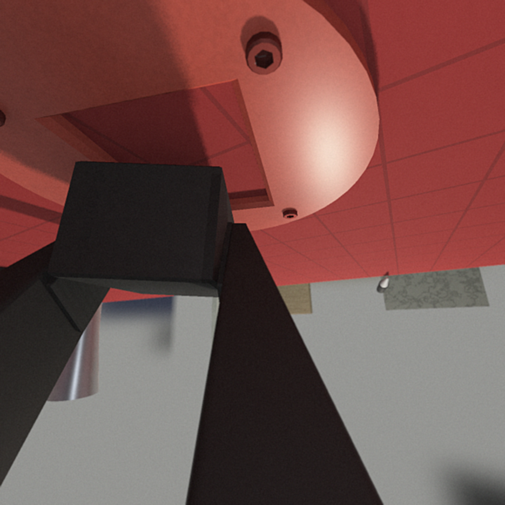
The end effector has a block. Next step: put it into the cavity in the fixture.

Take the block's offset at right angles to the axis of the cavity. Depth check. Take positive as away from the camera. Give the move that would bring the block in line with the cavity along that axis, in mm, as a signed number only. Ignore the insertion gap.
-10
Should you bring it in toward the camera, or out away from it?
In toward the camera
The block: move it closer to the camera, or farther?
Closer
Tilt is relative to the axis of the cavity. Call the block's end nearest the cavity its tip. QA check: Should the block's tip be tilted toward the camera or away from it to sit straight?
The tip should be tilted 2° away from the camera.
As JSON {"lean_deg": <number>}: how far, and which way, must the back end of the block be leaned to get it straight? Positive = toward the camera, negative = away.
{"lean_deg": 2}
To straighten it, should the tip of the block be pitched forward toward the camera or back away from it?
The tip should be pitched back away from the camera.
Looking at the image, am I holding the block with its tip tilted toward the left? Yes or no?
No
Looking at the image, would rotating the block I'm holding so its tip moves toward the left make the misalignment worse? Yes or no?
No
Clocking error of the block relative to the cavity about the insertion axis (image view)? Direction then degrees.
CW 11 deg
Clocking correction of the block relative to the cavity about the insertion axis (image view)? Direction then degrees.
CCW 11 deg
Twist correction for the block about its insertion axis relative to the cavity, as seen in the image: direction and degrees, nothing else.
counterclockwise 11°
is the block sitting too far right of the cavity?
no
